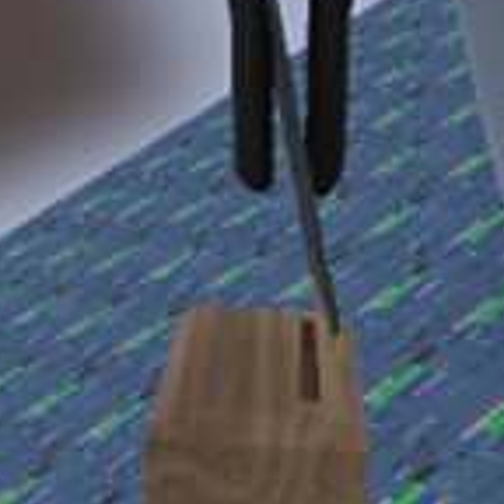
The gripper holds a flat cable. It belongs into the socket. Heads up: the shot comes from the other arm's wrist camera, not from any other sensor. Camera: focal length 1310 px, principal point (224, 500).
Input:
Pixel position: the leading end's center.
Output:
(329, 329)
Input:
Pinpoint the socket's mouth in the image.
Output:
(309, 355)
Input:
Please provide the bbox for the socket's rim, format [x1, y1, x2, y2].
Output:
[300, 318, 320, 401]
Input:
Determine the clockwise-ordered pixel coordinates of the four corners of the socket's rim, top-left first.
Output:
(300, 318), (315, 319), (320, 401), (302, 400)
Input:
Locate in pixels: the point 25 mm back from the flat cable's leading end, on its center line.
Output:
(285, 98)
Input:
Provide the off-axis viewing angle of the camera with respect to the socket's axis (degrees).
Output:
73°
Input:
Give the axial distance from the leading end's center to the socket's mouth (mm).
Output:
4.7 mm
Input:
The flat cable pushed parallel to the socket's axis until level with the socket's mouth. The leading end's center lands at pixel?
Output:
(326, 370)
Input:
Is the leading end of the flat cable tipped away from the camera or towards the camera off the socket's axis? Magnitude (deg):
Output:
away, 2°
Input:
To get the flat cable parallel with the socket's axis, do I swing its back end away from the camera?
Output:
yes
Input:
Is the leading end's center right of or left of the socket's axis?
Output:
right
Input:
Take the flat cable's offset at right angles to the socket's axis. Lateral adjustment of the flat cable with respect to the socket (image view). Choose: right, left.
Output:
Left
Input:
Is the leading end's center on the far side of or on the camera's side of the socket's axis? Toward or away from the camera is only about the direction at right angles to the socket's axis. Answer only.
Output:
camera's side
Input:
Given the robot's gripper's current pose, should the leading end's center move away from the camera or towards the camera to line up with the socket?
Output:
away
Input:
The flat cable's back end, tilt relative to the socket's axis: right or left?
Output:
left
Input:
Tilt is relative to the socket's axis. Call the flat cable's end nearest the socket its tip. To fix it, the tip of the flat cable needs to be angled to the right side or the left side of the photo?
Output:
It needs to be angled to the left side.
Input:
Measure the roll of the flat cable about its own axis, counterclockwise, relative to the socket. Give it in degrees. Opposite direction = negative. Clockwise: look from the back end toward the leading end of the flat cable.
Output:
4
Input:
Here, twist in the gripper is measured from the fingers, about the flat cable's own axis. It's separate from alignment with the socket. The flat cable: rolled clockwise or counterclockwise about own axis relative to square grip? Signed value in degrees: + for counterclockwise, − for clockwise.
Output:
15
